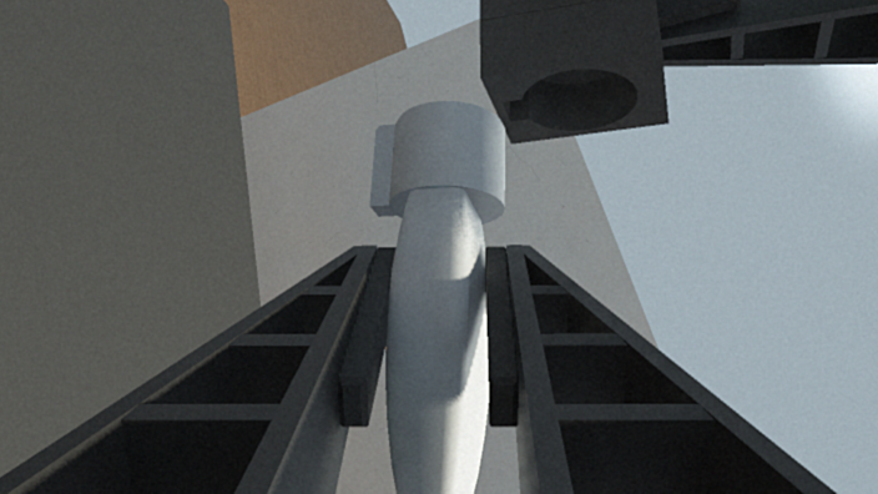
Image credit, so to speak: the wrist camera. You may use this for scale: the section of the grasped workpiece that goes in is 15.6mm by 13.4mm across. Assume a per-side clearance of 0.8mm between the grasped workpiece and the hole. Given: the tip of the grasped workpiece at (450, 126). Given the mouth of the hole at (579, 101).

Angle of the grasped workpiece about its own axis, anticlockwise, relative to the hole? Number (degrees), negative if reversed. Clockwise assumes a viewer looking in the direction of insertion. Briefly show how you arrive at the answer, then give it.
Across its tip, its midline runs from (391, 130) to (510, 122)
Matched to the hole, that would run from (393, 132) to (509, 120)
So it's rolled about 4° clockwise
So: -4
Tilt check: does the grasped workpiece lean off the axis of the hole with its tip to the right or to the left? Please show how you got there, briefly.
Tip at (450, 126)
30 mm back along its center line: (440, 377)
If it were straight, that would be at (447, 374)
The difference has a component of 8.0 px to the left
At about 9.41 px/mm, that's 8.0 / 9.41 = 0.9 mm
Its tail end leans asin(0.9 / 30) = 2° that way, so its tip points to the right
So: right
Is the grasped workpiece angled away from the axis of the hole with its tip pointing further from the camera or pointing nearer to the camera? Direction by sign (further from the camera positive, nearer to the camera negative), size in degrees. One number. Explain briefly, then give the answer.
Tip at (450, 126)
30 mm back along its center line: (440, 377)
If it were straight, that would be at (447, 374)
The difference has a component of 3.1 px further from the camera
At about 2.28 px/mm, that's 3.1 / 2.28 = 1.4 mm
Its tail end leans asin(1.4 / 30) = 3° that way, so its tip points nearer to the camera
So: -3
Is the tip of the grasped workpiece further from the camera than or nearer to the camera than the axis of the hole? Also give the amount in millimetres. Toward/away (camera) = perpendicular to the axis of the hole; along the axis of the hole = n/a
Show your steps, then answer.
Tip at (450, 126), hole at (579, 101)
Gap along the axis ≈ 6.3 mm
Pushed straight in, it lands at (450, 83)
Its miss has a component of 23.6 px nearer to the camera
Scale that way ≈ 4.23 px/mm
Offset = 23.6 / 4.23 = 5.6 mm
So: nearer, 5.6 mm
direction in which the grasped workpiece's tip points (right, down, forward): [0.03, -0.92, 0.40]
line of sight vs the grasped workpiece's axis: 63°
